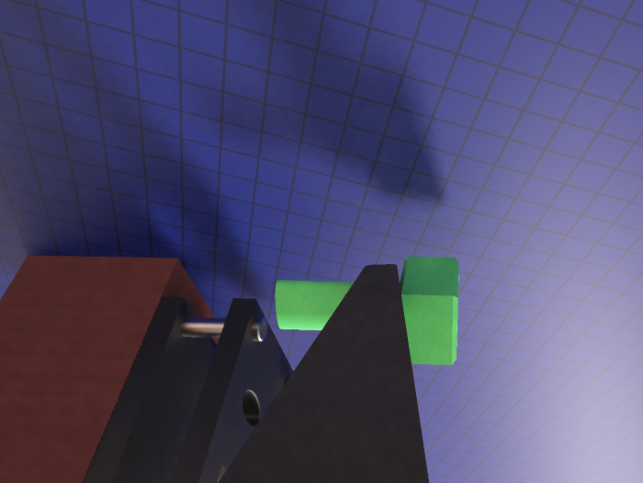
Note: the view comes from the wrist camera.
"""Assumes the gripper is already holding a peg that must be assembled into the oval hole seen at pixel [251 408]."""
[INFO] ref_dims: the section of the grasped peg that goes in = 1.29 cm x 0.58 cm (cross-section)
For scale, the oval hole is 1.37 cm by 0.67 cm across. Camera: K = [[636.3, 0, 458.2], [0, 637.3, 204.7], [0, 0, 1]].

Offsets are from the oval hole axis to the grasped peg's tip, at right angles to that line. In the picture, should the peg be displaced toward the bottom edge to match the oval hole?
Yes
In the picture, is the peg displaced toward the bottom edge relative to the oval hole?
No
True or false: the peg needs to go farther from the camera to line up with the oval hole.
True
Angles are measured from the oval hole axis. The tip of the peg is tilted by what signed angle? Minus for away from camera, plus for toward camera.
+4°
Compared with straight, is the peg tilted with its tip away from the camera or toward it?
It's tilted with its tip toward the camera.
